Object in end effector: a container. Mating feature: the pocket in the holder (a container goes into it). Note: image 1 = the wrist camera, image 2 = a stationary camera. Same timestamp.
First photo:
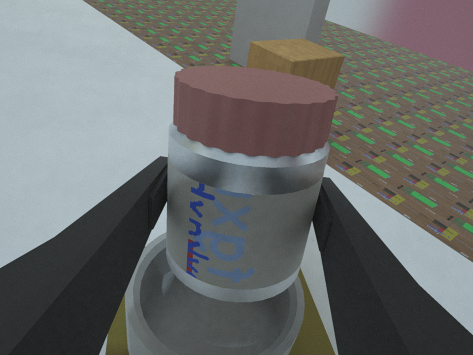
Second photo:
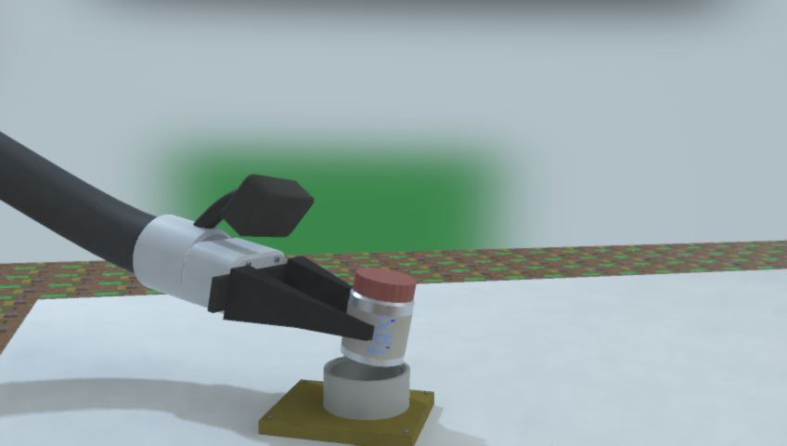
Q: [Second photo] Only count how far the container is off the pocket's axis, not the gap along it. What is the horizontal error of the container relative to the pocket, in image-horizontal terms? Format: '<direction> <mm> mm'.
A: right 3.0 mm
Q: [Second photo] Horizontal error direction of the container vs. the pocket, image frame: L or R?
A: R
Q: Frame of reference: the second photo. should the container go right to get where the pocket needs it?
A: no
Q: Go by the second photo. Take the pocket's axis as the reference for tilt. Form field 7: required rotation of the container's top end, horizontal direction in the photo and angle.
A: Left, 9.1°
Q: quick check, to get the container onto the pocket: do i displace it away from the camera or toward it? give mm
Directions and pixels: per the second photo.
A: away from the camera, 5.6 mm
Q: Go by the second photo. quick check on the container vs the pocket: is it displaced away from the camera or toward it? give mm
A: toward the camera, 5.6 mm
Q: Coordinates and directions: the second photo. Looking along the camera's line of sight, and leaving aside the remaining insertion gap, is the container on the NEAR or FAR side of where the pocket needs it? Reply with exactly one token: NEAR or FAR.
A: NEAR
